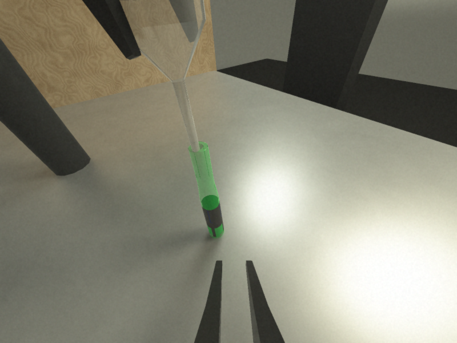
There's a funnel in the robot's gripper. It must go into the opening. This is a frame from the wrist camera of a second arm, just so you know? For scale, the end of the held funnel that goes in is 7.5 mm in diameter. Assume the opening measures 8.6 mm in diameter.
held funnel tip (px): [196, 149]
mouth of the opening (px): [198, 146]
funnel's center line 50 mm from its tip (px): [177, 78]
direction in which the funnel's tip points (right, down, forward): [0.09, 0.74, 0.67]
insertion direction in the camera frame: [0.07, 0.74, 0.67]

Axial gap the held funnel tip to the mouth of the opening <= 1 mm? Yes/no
yes
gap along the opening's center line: 0.4 mm
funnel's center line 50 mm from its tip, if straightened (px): [179, 77]
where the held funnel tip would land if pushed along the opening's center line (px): [196, 149]

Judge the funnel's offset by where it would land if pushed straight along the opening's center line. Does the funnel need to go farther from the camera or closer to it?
Farther from the camera, by 3.8 mm.

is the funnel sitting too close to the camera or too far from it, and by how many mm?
too close to the camera, 3.8 mm
